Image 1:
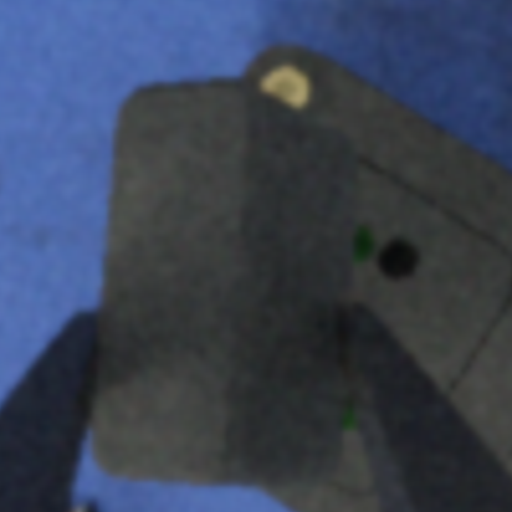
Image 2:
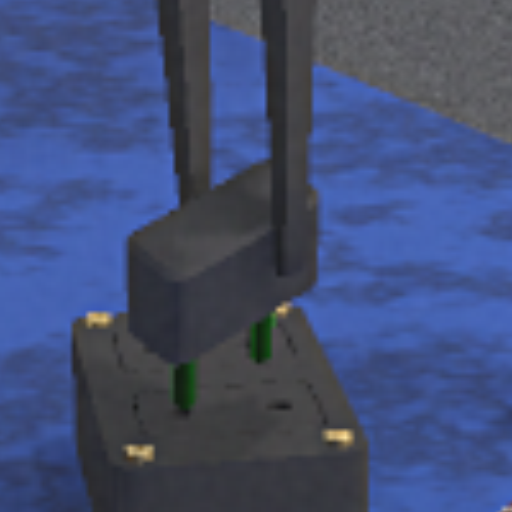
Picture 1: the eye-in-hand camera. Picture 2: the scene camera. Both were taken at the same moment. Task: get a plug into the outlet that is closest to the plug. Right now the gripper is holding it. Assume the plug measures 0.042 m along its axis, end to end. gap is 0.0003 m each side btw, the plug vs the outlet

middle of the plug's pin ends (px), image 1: (355, 327)
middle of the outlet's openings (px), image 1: (353, 327)
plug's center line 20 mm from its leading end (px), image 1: (277, 306)
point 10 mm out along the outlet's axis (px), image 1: (348, 340)
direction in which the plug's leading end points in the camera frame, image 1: [0.54, 0.27, 0.80]
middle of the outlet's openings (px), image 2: (228, 409)
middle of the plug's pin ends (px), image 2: (222, 379)
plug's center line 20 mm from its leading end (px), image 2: (223, 301)
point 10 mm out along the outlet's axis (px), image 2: (227, 359)
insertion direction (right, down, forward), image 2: [0.01, 0.97, 0.26]
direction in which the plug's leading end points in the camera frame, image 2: [-0.05, 0.77, 0.64]
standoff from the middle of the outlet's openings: 0.62 cm
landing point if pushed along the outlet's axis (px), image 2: (223, 410)
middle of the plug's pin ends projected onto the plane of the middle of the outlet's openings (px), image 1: (358, 319)
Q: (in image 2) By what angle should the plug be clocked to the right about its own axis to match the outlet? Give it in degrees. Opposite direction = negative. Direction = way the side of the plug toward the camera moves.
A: -33
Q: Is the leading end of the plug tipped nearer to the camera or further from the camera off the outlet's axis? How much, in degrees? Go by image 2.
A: 25° further
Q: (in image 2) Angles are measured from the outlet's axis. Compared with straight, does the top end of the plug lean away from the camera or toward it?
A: toward
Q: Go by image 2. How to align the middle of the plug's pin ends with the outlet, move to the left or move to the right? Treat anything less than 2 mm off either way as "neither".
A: neither
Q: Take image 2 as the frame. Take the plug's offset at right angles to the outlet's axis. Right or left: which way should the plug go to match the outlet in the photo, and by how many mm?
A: Right, 1.0 mm
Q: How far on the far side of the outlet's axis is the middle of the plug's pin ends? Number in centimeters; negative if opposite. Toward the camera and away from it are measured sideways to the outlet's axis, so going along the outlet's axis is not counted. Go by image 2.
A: -0.01
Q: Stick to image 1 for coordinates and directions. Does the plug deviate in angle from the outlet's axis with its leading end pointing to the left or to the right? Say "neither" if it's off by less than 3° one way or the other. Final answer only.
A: right
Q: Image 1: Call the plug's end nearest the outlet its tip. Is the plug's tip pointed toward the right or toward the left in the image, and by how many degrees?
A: Toward the right, 20°
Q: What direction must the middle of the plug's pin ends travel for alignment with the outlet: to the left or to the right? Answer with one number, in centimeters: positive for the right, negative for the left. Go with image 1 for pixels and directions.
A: -0.05
